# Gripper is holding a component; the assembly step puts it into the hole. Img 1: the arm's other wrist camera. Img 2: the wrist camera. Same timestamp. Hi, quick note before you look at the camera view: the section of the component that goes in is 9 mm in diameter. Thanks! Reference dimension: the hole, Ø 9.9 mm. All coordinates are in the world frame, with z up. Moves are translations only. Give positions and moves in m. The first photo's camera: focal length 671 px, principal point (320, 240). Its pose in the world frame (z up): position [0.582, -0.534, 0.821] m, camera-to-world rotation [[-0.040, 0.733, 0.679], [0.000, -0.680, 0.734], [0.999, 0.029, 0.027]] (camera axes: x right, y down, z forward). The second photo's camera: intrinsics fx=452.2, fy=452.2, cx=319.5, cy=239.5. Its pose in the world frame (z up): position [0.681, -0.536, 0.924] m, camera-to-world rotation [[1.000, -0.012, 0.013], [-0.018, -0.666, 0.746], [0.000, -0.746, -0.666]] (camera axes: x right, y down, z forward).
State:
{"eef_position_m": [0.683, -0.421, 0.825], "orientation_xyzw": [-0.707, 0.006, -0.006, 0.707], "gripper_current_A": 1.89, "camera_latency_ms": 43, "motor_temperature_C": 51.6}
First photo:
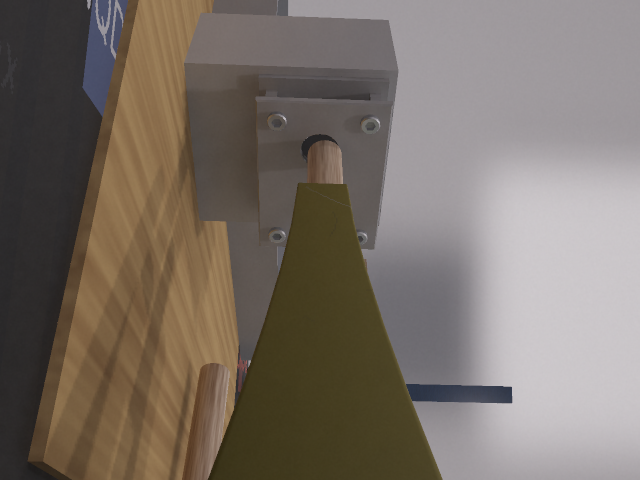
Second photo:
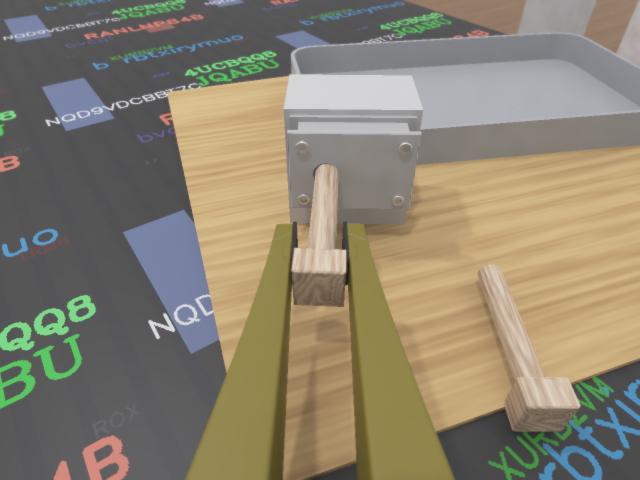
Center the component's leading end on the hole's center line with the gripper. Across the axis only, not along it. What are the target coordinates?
[0.683, -0.421, 0.824]
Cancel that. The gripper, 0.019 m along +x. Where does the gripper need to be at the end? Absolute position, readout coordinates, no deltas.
[0.702, -0.421, 0.825]
